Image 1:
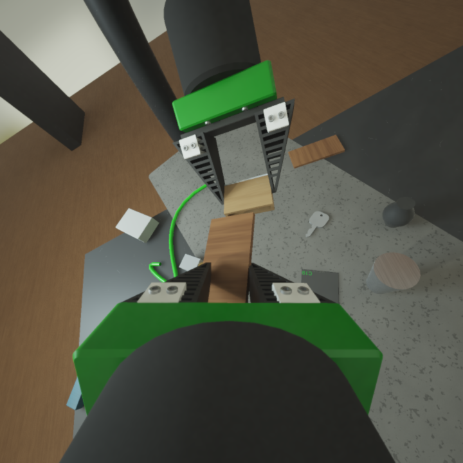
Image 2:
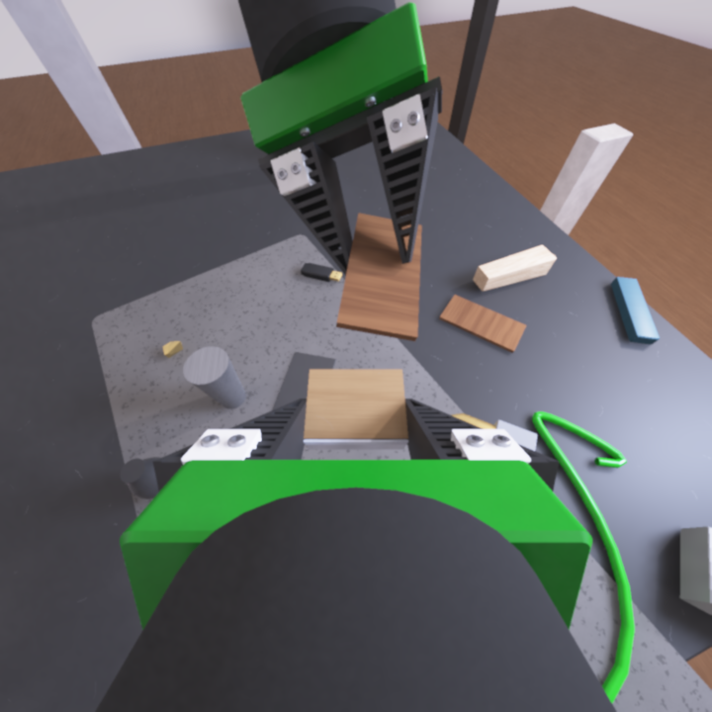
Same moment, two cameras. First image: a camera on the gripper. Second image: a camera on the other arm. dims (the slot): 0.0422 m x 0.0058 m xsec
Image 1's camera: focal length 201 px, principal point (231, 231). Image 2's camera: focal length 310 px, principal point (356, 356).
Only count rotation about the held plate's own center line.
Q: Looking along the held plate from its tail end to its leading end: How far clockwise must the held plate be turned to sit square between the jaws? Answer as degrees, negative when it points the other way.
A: 29
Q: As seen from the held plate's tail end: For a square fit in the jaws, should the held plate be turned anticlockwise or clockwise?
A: Clockwise
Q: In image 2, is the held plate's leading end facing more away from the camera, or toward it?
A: Toward
